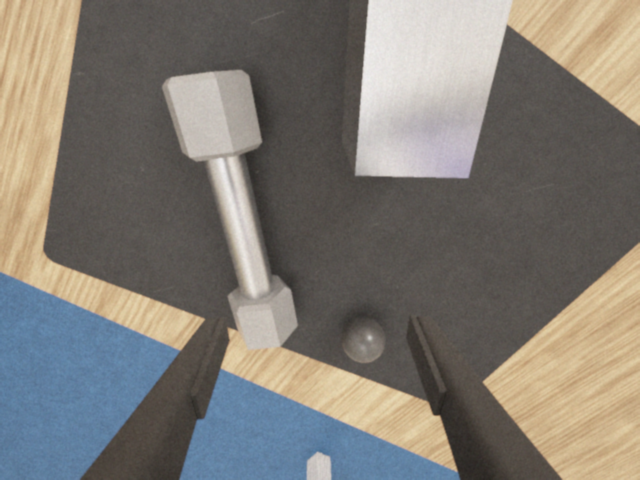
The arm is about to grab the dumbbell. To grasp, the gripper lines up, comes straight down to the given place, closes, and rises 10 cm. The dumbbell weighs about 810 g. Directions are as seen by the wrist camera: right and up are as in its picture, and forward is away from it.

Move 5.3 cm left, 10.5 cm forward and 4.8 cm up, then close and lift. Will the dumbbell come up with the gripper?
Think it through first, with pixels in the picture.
Open fingertips: (195, 218) and (290, 217)
Their height above the table: 0.6 cm
Way in: clear.
The fingers overlap it by 2.7 cm from their tips.
Width at the pads: 2.5 cm
Once gripped, the pads press on it about 5° from head-on.
Weight: about 810 g
Center of mass: (242, 228), 0.2 cm horizontally from the middle of where it's gripped
The pads can hold that.
Answer: Yes.
